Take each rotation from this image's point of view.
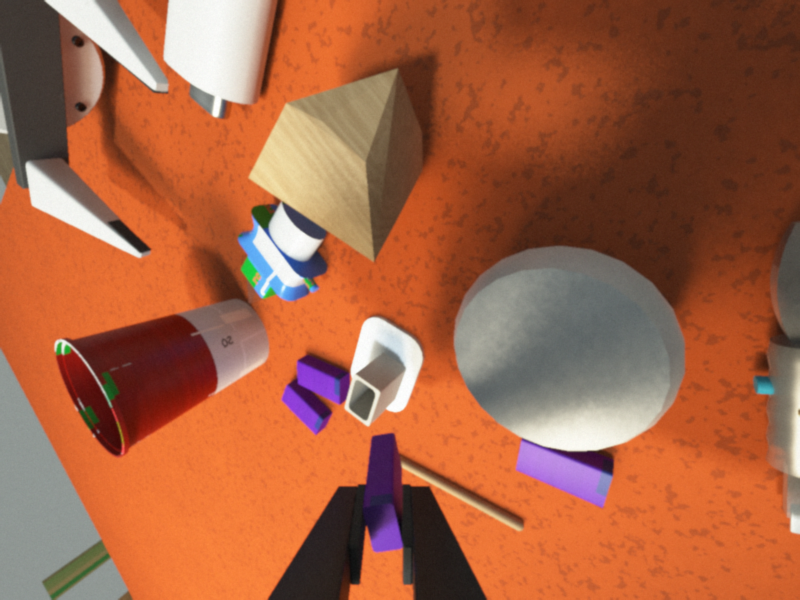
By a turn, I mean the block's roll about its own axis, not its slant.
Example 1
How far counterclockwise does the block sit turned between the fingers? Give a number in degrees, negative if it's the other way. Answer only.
+10.2
